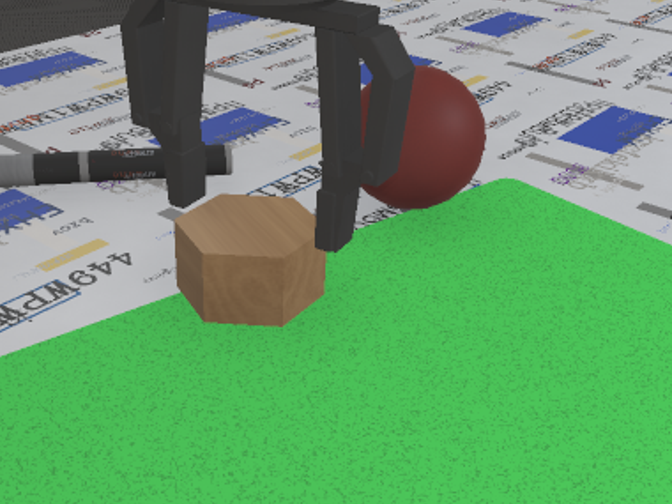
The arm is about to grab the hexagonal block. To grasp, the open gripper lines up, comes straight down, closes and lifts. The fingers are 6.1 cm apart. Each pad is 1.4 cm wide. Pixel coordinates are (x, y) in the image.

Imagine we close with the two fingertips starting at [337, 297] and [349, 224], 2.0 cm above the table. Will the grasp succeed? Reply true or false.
false
